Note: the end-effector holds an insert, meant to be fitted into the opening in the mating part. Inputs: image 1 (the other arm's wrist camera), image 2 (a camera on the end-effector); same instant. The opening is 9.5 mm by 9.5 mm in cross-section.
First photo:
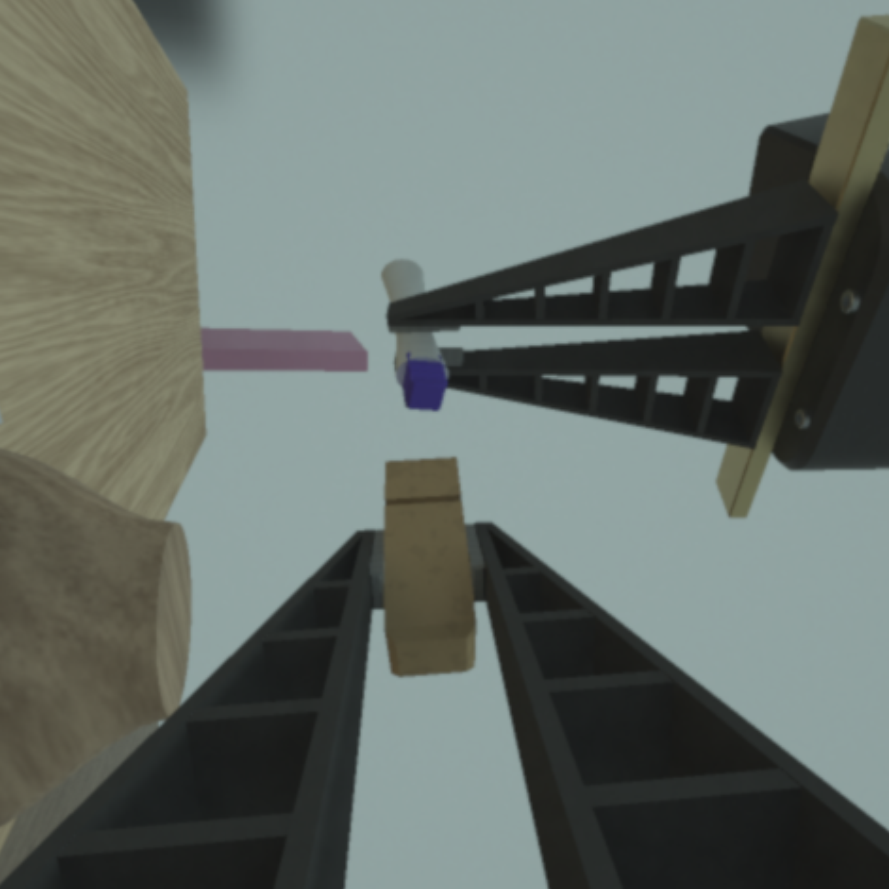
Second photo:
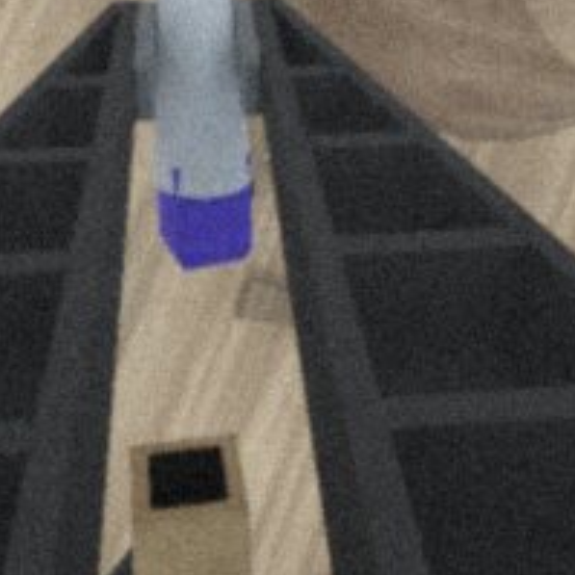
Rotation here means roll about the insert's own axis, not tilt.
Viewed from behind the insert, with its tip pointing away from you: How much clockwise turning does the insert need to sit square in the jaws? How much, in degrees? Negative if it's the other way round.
+17
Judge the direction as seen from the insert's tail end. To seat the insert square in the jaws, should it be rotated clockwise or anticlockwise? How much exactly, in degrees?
17° clockwise
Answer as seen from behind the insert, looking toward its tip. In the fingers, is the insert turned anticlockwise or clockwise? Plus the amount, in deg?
17° anticlockwise
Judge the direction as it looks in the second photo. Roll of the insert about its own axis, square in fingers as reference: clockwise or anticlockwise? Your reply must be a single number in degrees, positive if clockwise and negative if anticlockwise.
-17
